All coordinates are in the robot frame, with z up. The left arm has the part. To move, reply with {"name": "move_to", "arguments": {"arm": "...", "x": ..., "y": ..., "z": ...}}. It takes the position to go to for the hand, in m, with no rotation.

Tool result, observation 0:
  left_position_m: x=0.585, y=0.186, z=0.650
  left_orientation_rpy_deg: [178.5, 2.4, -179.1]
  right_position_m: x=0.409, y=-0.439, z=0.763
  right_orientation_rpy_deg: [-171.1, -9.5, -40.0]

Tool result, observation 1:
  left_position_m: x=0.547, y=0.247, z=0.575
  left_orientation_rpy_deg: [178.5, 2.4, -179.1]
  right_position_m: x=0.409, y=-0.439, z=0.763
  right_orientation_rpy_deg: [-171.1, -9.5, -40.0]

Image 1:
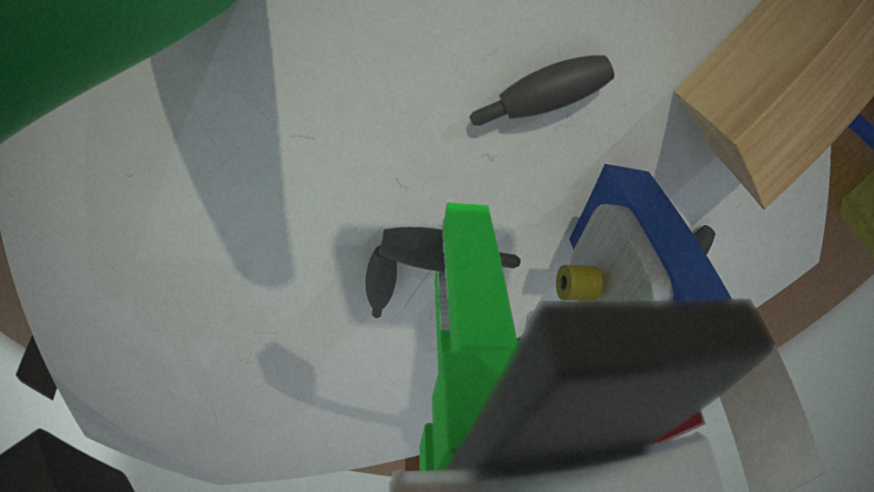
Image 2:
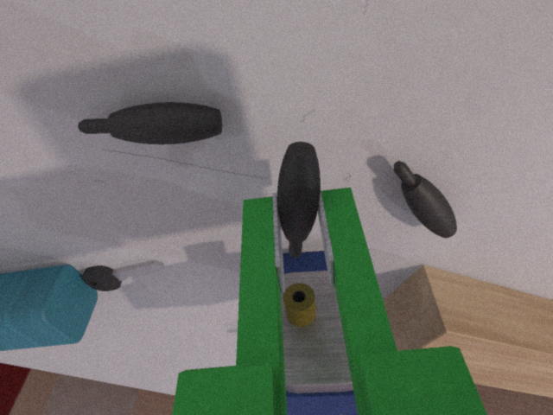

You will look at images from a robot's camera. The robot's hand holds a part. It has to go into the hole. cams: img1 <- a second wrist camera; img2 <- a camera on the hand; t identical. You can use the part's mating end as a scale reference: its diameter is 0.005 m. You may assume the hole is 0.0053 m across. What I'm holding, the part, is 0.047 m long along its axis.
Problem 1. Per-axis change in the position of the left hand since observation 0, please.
x=-0.038, y=0.061, z=-0.075
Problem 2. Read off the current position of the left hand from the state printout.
x=0.547, y=0.247, z=0.575
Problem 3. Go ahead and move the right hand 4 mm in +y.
{"name": "move_to", "arguments": {"arm": "right", "x": 0.409, "y": -0.435, "z": 0.763}}
